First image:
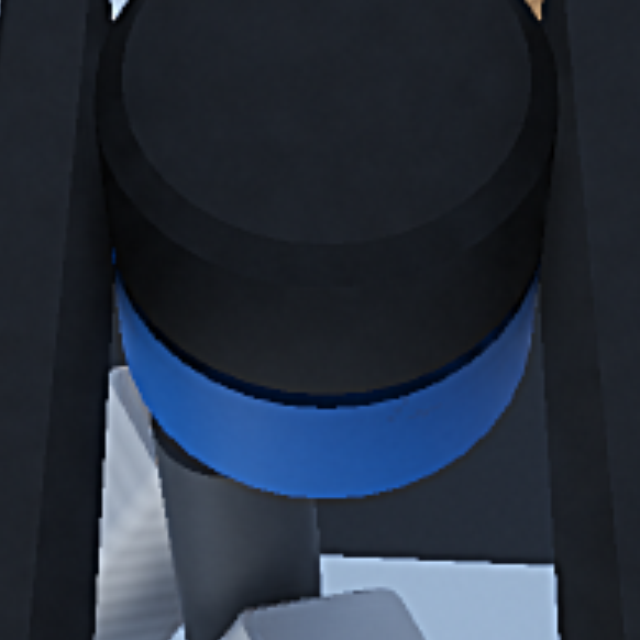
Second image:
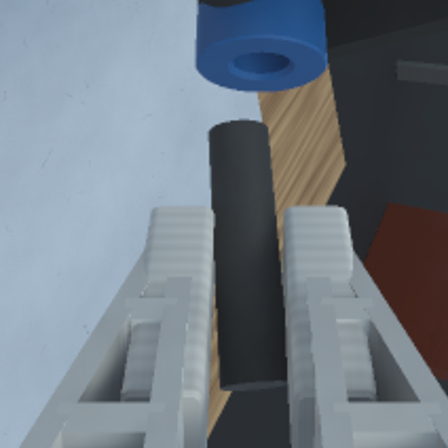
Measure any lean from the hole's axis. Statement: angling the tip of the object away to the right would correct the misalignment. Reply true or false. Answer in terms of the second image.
true
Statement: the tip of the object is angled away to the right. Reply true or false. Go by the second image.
false
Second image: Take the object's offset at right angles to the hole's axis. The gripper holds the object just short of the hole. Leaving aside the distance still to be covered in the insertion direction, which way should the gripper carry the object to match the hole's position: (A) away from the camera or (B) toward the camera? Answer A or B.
A
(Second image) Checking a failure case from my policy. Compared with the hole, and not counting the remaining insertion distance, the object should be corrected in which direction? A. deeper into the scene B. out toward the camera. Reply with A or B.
A
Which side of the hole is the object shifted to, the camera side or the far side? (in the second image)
The camera side, 5 mm.
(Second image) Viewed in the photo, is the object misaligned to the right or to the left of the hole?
Left
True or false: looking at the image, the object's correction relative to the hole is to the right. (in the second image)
True
